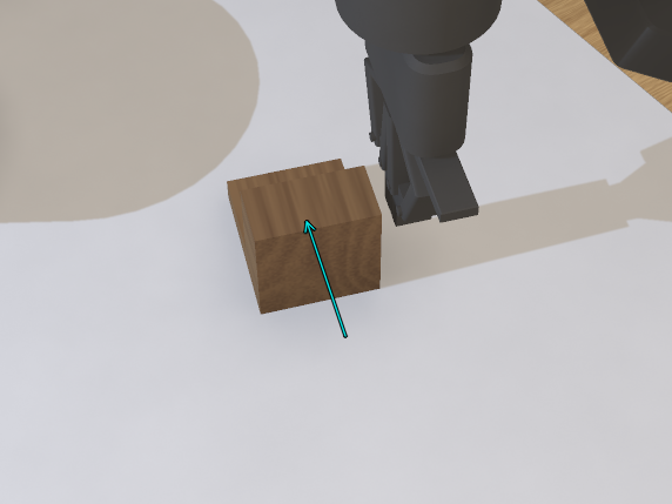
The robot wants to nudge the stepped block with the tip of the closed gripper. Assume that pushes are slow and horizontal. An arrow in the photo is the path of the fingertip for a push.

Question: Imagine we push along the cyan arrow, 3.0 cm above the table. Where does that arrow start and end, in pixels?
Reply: From (345, 336) to (306, 221)

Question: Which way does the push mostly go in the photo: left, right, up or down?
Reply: up

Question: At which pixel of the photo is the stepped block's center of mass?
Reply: (307, 233)

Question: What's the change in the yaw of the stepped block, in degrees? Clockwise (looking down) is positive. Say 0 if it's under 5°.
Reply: 0
